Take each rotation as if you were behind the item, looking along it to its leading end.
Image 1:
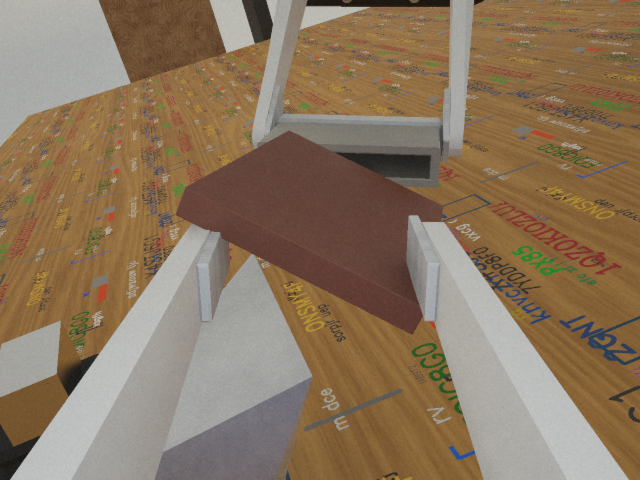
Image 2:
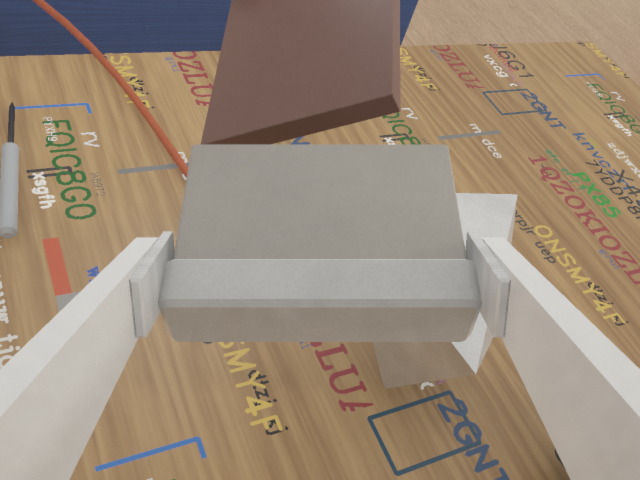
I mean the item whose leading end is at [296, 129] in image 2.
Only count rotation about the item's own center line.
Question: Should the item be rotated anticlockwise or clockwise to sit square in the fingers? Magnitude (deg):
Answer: Anticlockwise, 24 deg
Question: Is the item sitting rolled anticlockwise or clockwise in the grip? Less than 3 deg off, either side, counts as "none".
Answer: Clockwise
